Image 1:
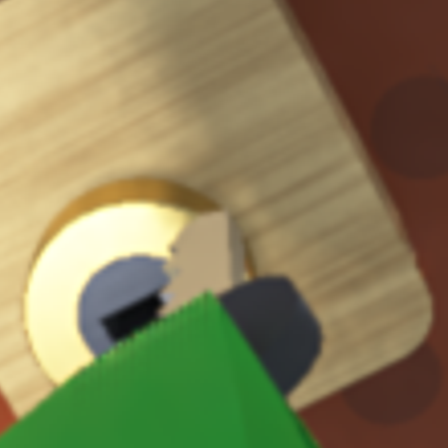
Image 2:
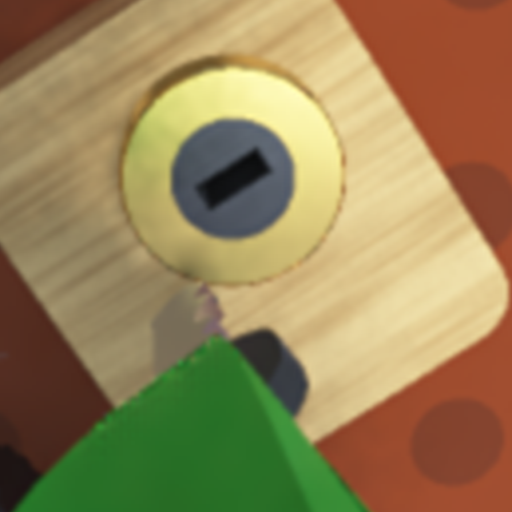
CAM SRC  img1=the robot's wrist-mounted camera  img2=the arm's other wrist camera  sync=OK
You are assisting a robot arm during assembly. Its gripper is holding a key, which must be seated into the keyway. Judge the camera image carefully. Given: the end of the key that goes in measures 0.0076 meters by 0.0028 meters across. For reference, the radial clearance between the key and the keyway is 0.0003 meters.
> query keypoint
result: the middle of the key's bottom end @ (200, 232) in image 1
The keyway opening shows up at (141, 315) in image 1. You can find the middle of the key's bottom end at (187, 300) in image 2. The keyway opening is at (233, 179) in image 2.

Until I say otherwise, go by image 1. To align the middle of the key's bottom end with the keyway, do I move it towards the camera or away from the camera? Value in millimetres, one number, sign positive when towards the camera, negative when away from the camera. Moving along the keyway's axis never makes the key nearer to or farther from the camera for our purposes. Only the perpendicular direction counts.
-11
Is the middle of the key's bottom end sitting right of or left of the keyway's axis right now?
right
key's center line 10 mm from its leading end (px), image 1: (201, 266)
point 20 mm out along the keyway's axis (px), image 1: (134, 394)
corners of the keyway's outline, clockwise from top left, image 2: (193, 186), (257, 146), (273, 171), (209, 211)
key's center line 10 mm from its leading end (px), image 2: (191, 331)
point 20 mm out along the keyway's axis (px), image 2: (246, 227)
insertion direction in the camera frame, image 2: [0.00, -0.17, 0.98]
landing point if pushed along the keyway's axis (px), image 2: (185, 283)
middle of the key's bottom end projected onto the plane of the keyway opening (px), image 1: (200, 212)
